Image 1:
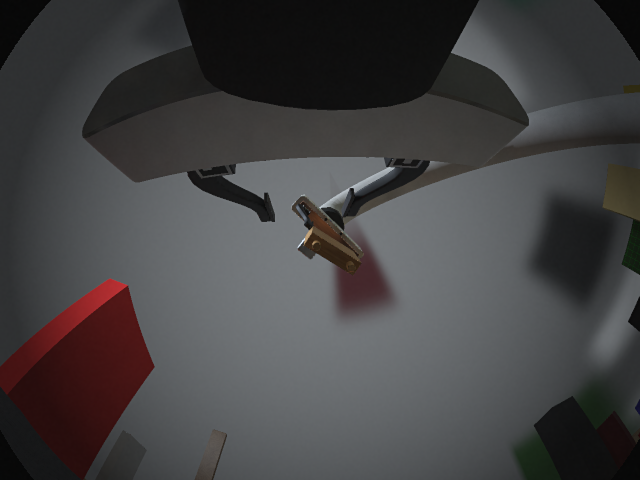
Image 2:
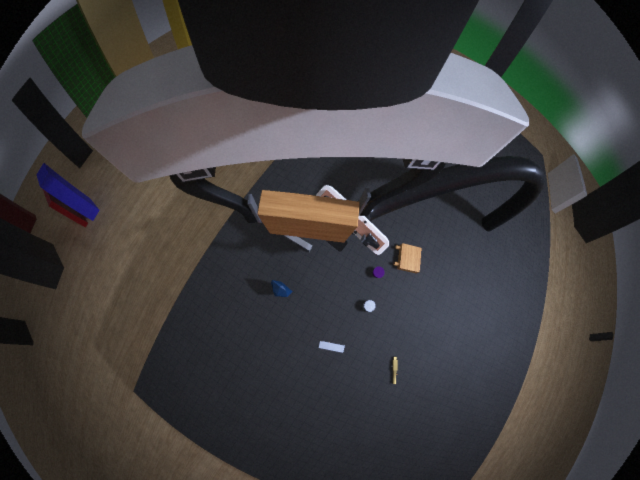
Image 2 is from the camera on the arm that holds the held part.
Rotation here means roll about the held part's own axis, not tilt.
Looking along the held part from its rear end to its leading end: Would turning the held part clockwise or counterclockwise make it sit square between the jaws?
counterclockwise

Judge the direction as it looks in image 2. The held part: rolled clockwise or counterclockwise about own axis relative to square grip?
clockwise

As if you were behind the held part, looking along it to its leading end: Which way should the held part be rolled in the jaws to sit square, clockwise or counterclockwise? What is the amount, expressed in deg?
11 degrees counterclockwise

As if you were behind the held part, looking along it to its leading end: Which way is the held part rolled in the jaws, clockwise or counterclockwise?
clockwise
